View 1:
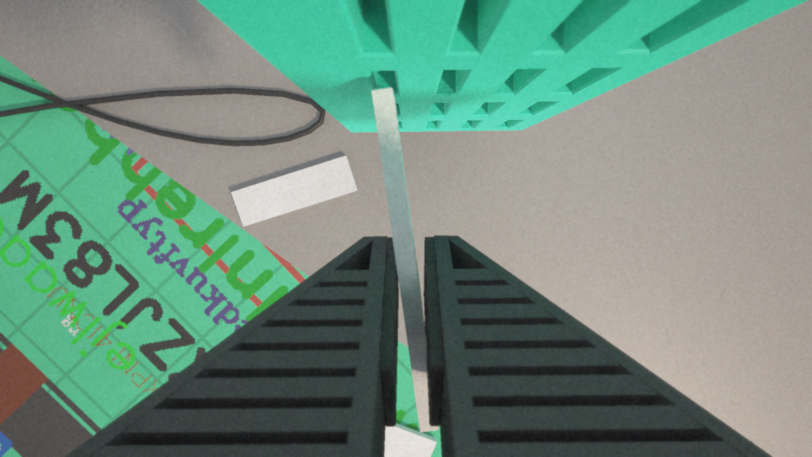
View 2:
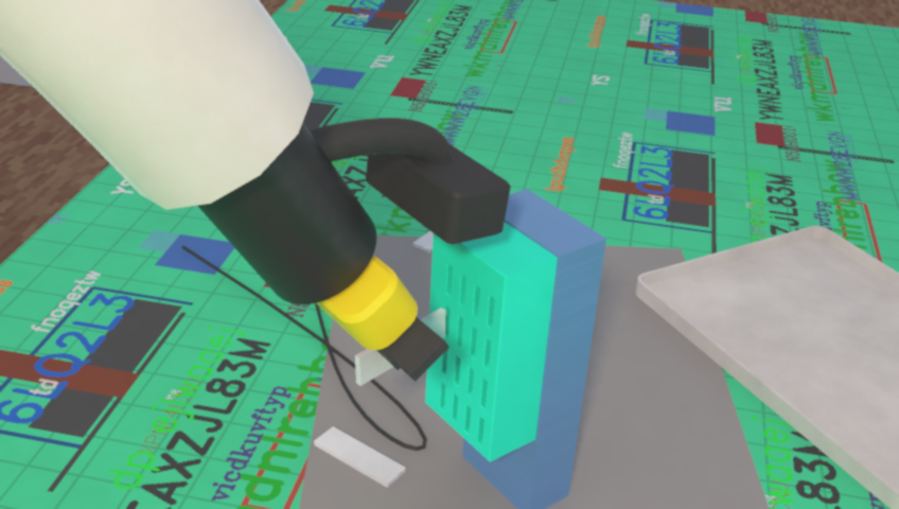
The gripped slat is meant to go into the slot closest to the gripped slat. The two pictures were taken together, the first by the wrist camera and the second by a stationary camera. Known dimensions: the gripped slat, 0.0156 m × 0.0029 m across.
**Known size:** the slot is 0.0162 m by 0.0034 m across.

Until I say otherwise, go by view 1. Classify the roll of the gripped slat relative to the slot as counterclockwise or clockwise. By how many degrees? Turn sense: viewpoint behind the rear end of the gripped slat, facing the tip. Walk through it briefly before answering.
Across its tip, its midline runs from [375, 98] to [393, 95]
Matched to the slot, that would run from [375, 98] to [393, 95]
So it's rolled about 0°
Final answer: 0 deg
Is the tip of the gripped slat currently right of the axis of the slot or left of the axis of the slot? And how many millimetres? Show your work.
Tip at [384, 96], slot at [385, 85]
Gap along the axis ≈ 1.7 mm
Pushed straight in, it lands at [384, 85]
Its miss has a component of 0.5 px left
Scale that way ≈ 6.41 px/mm
Offset = 0.5 / 6.41 = 0.1 mm
Final answer: Left, 0.1 mm
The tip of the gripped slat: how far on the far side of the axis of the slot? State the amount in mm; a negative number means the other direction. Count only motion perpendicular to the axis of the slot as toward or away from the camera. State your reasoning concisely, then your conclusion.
View 1: tip at [384, 96], slot at [385, 85]
View 2: tip at [443, 322], slot at [446, 321]
Let g be the gap along the axis, d the offset away from view 1's camera, and s the offset to the right in view 1
s ≈ -0.1 mm
In view 1 it looks 1.7 mm out along the axis: 0.97 g + 0.22 d = 1.7
In view 2 it looks 0.0 mm across the axis (down is positive): 0.7 d + 0.71 s = 0.0
Solving: g = 1.7 mm, d = 0.1 mm
Final answer: 0.1
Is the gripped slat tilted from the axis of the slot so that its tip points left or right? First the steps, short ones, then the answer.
Tip at [384, 96]
50 mm back along its center line: [425, 389]
If it were straight, that would be at [390, 399]
The difference has a component of 35.9 px right
At about 5.78 px/mm, that's 35.9 / 5.78 = 6.2 mm
Its rear end leans asin(6.2 / 50) = 7° that way, so its tip points left
Final answer: Left
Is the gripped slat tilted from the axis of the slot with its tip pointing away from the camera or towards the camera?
Towards
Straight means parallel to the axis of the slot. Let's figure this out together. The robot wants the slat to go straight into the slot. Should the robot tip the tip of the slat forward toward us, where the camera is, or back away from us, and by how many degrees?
Back away from us, 2 degrees.
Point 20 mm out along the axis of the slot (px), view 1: [387, 213]
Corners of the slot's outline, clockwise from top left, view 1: [369, 71], [394, 71], [397, 96], [378, 96]
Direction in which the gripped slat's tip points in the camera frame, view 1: [-0.13, -0.98, -0.15]
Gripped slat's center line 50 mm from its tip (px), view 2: [361, 368]
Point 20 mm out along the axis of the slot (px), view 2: [411, 334]
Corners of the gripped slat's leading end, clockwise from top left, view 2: [441, 307], [445, 310], [445, 336], [441, 334]
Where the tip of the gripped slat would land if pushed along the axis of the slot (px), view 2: [446, 321]
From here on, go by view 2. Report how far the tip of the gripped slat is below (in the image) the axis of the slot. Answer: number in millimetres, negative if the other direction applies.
0.0
